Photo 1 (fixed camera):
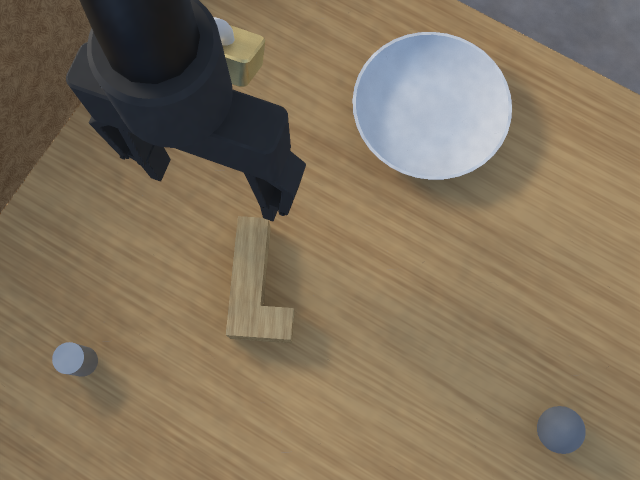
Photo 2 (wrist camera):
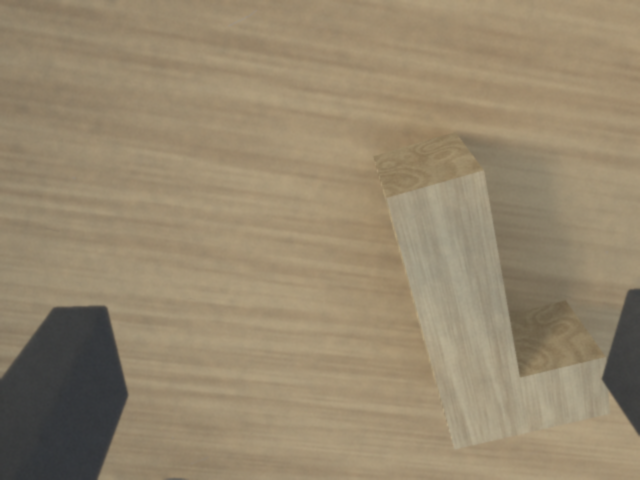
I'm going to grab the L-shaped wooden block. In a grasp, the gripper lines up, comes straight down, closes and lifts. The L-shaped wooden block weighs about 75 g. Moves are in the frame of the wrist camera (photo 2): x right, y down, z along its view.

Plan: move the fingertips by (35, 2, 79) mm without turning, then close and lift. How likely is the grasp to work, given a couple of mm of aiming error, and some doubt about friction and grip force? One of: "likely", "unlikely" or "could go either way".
could go either way

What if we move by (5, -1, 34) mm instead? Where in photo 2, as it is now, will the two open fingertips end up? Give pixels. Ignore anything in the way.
(189, 322) and (561, 310)

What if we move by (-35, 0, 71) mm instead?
(86, 306) and (380, 297)

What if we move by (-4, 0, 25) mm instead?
(141, 331) and (539, 318)

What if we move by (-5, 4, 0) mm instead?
(91, 375) and (586, 358)

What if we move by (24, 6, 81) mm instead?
(282, 323) and (557, 314)
